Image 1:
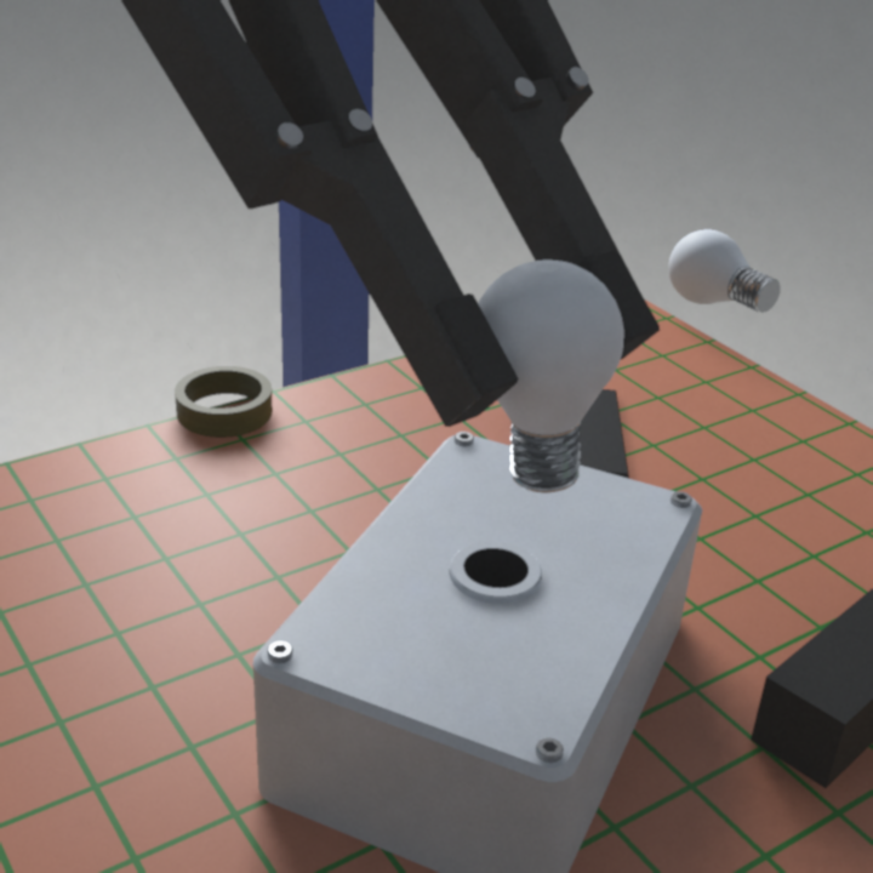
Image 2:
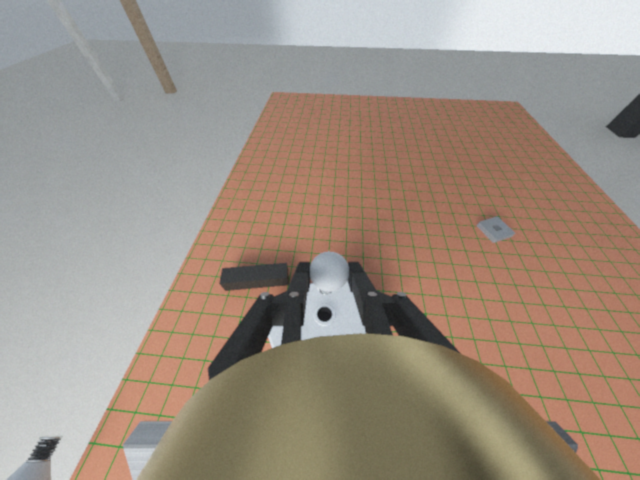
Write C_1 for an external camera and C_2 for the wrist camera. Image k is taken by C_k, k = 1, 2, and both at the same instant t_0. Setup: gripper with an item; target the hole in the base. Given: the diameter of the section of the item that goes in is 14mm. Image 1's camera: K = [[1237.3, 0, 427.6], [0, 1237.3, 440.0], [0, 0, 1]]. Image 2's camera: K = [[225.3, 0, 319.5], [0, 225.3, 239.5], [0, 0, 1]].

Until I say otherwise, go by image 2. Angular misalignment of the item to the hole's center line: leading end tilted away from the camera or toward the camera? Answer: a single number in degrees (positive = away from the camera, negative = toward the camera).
+2.6
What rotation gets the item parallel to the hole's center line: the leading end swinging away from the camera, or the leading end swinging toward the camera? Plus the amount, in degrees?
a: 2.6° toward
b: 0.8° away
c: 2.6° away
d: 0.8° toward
a
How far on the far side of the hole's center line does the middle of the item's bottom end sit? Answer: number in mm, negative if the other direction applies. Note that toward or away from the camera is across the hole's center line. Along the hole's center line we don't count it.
+12.1
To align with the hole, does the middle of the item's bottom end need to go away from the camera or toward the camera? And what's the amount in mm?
toward, 12.1 mm
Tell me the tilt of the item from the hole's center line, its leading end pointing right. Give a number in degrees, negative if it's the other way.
-4.0
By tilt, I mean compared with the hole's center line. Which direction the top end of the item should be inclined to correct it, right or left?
It should be inclined to the left.
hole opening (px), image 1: (496, 567)
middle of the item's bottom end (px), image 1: (545, 475)
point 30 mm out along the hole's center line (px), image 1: (506, 453)
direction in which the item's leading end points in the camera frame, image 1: [0.04, 0.85, 0.53]
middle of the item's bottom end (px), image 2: (325, 287)
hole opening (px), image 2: (324, 314)
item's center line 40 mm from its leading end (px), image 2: (330, 265)
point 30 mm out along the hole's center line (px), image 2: (325, 302)
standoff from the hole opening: 31.3 mm
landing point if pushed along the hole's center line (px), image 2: (324, 301)
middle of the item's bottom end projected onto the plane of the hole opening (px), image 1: (531, 596)
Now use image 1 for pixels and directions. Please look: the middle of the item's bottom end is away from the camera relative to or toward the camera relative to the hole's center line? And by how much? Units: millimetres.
toward, 8.9 mm
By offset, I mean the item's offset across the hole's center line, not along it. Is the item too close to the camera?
Yes.
